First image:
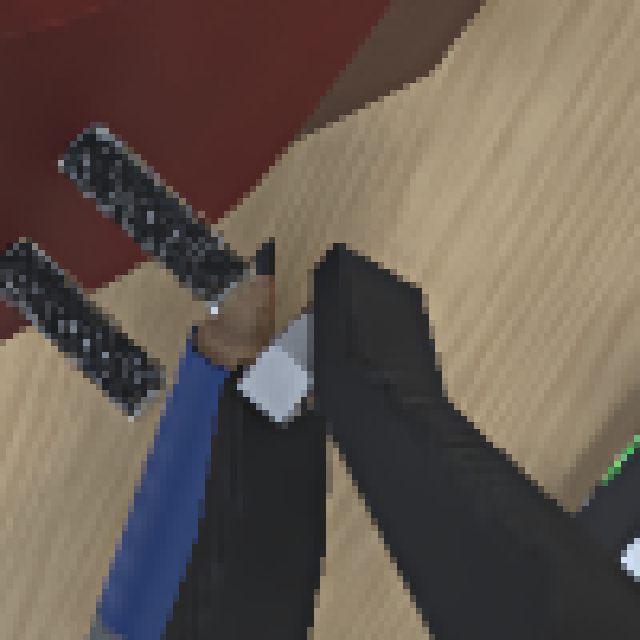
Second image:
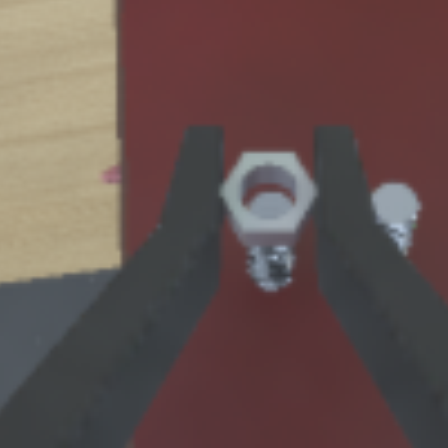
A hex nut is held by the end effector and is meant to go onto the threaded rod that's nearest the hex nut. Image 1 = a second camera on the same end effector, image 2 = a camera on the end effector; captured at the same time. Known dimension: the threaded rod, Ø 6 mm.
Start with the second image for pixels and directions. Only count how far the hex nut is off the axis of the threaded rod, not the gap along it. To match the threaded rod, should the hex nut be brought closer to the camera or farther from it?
Farther
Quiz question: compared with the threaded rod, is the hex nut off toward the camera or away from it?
Toward it
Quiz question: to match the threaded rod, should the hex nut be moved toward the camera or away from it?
Away from it
